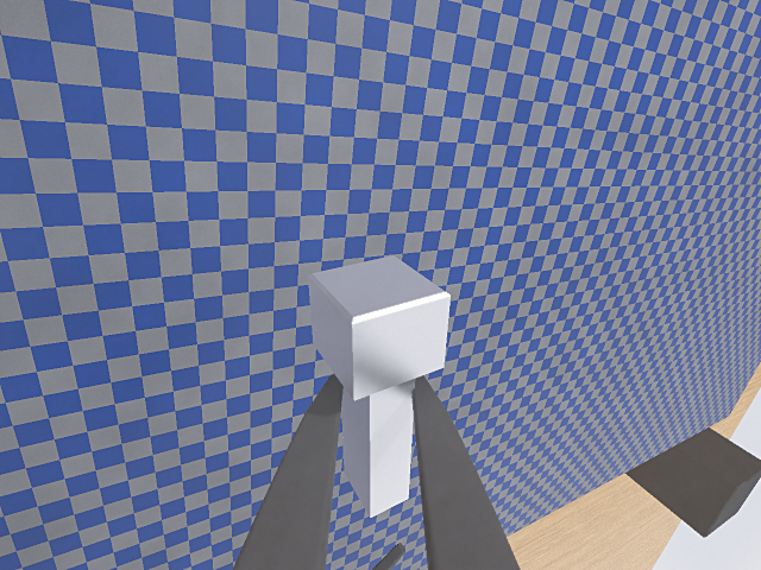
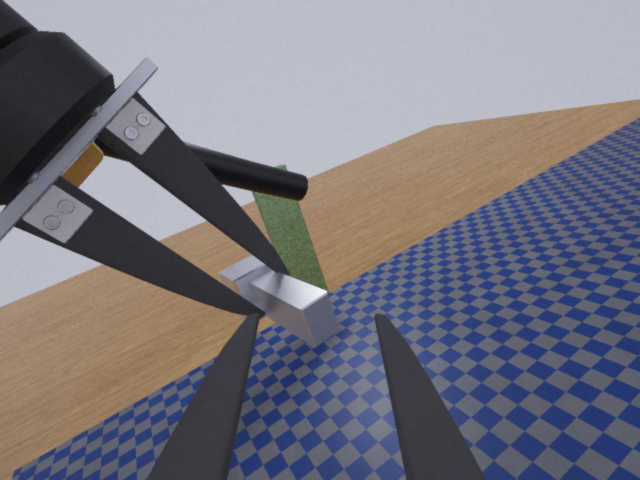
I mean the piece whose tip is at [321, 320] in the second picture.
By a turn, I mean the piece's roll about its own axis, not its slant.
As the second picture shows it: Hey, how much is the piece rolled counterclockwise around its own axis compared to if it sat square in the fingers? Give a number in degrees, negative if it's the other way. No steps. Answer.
-29

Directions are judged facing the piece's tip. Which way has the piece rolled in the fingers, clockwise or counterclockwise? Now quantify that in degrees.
clockwise, 29 degrees
